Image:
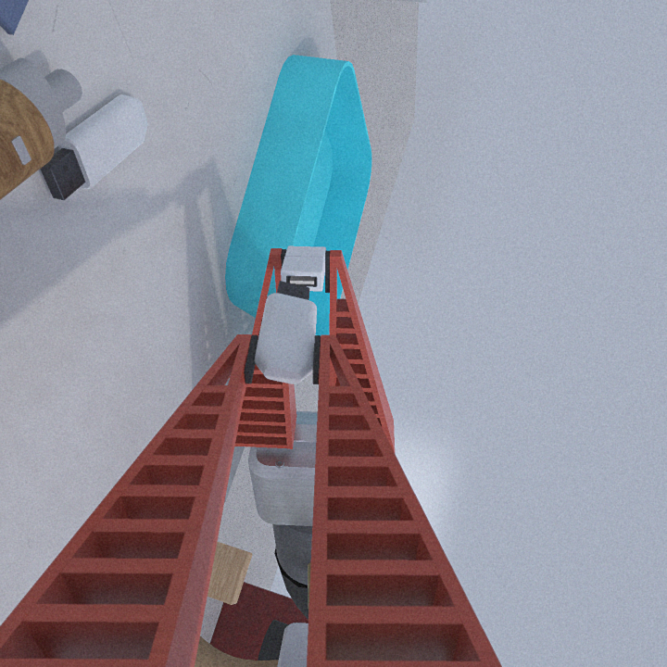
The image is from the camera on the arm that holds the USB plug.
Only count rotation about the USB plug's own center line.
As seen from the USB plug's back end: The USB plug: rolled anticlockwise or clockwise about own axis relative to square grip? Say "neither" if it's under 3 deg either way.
clockwise

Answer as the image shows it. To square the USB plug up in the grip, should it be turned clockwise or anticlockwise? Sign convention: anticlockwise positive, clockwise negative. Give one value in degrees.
+14.9

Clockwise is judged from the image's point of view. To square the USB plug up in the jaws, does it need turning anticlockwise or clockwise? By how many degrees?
anticlockwise, 14.9 deg
